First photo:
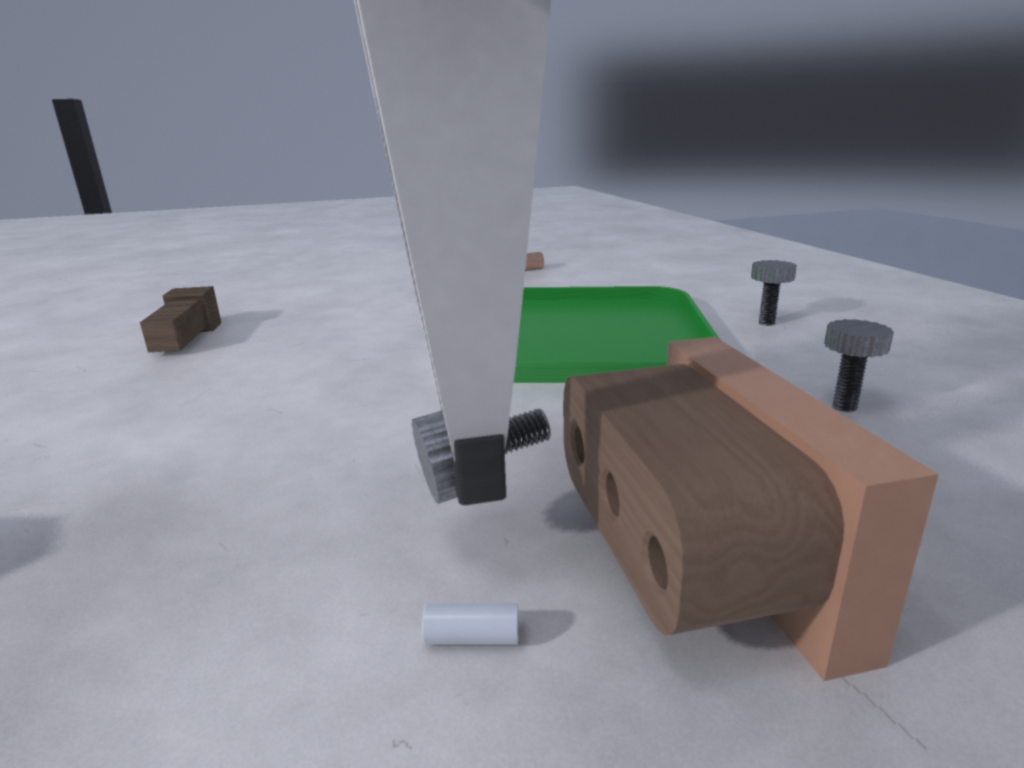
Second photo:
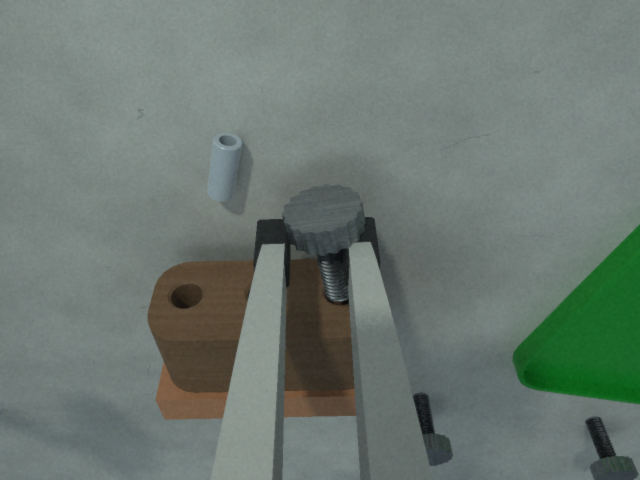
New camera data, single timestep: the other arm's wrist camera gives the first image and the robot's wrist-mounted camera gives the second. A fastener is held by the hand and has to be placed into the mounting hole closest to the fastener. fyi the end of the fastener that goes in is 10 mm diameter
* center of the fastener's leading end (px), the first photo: (544, 424)
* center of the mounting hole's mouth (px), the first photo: (577, 444)
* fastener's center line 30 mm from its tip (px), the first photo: (444, 455)
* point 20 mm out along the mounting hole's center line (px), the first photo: (511, 453)
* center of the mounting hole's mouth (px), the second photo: (339, 290)
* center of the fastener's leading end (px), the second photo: (339, 291)
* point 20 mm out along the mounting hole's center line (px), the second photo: (340, 253)
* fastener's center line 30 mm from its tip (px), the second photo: (325, 222)
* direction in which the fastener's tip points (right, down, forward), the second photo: [0.18, 0.76, 0.63]
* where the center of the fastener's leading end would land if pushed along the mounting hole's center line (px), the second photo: (339, 310)
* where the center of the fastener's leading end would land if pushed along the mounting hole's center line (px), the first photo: (578, 419)
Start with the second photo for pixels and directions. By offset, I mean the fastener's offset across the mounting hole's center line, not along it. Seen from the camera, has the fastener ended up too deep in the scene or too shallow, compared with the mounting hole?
Too shallow
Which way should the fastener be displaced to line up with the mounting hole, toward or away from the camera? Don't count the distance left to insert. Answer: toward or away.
away
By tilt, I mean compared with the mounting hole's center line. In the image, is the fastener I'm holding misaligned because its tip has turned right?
Yes
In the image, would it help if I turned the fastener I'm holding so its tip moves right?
No
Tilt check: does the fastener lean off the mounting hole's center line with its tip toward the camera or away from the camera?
toward
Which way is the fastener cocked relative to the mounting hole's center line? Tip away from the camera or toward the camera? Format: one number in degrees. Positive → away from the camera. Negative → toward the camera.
-6
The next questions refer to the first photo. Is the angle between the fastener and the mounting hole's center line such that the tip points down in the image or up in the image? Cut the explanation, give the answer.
up
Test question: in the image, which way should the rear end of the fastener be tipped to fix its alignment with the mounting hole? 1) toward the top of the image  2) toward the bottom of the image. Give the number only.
1
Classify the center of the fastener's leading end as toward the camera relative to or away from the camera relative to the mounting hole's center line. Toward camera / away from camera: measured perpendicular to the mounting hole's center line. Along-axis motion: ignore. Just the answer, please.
toward
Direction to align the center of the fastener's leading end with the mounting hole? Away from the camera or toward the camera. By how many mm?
away, 4.6 mm
